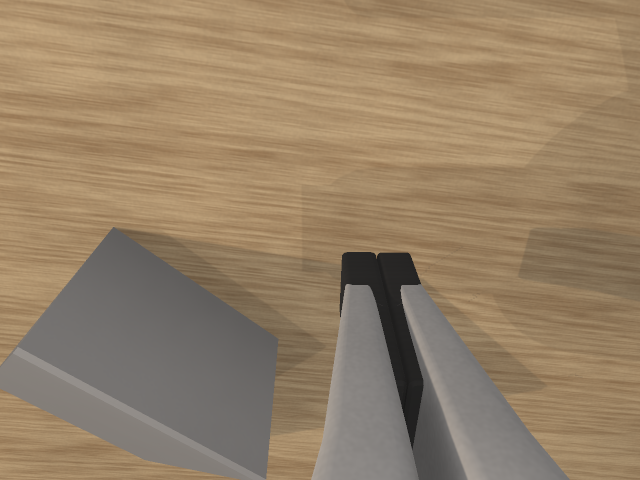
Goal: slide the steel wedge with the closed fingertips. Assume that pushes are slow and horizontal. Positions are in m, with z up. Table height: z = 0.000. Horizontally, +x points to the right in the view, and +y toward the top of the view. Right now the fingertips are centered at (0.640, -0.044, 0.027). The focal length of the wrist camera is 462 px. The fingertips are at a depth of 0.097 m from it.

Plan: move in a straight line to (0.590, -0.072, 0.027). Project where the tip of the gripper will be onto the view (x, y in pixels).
(158, 383)

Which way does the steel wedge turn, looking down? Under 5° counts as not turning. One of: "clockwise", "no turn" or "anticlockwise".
no turn

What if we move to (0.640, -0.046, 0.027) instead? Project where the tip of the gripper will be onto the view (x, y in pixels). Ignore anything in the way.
(373, 292)

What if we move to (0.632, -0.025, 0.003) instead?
(331, 160)
